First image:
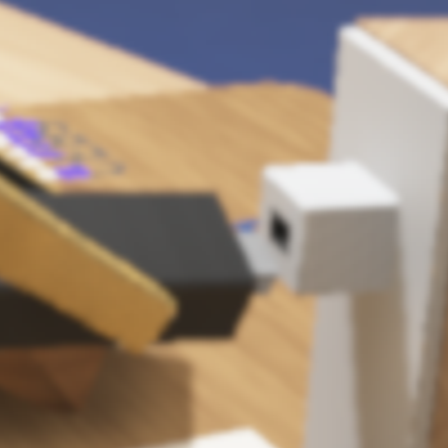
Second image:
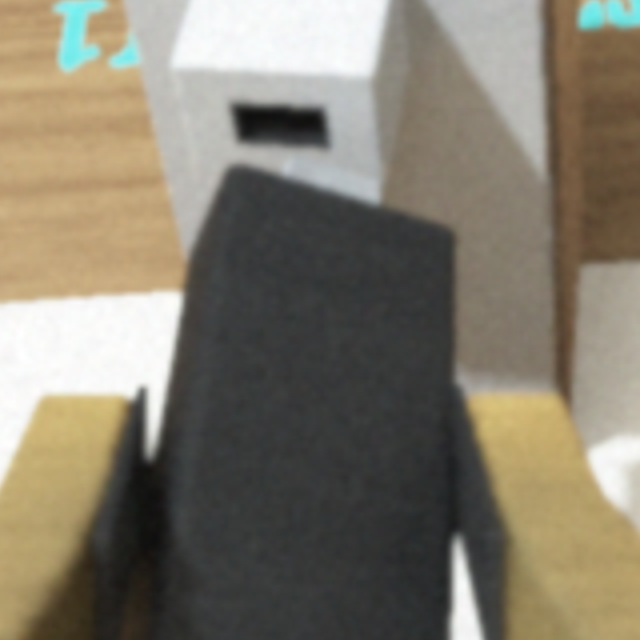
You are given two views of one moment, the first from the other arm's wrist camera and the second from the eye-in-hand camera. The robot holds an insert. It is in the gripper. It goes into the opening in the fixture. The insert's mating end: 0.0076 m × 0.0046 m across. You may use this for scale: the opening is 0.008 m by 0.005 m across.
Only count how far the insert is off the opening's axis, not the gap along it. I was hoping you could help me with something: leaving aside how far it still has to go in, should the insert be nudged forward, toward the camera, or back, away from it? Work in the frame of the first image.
back
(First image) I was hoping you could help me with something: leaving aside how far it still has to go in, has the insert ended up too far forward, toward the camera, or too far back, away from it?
forward
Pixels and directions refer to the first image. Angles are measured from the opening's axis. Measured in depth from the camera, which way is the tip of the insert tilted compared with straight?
Away from the camera
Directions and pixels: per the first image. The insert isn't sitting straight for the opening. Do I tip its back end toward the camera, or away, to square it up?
Away
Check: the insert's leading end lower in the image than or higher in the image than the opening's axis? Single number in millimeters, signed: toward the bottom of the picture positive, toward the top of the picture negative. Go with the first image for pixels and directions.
4
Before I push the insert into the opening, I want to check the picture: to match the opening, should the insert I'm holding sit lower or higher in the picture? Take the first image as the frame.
higher
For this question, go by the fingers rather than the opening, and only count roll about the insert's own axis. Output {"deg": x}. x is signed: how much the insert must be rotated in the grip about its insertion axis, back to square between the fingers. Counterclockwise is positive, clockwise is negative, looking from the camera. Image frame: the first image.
{"deg": 19}
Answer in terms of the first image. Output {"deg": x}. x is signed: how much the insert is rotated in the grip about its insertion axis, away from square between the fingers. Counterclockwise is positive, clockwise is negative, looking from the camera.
{"deg": -19}
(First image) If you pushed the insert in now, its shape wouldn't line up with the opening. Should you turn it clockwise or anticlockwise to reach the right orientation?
Turn it anticlockwise.
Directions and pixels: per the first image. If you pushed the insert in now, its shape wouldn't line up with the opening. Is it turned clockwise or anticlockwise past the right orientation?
It's turned clockwise past it.
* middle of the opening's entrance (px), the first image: (279, 232)
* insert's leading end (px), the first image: (266, 264)
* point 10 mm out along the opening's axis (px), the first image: (212, 236)
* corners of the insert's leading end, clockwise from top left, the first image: (262, 233), (280, 273), (270, 296), (251, 257)
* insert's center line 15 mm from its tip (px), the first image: (167, 266)
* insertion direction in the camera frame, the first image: [0.92, -0.10, 0.37]
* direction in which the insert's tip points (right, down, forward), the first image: [0.87, -0.06, 0.49]
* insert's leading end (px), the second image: (326, 186)
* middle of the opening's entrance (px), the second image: (280, 125)
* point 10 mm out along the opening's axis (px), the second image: (256, 222)
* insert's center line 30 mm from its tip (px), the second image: (295, 511)
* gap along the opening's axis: 3 mm
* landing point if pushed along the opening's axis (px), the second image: (333, 155)
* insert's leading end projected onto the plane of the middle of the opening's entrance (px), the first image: (288, 263)
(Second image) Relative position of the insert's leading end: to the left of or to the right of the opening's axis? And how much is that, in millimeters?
right, 5 mm
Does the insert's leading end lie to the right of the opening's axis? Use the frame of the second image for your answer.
yes
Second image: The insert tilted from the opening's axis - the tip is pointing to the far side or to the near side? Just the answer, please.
far side
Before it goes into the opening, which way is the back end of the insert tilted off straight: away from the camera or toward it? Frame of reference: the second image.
The back end is tilted 7° toward the camera.
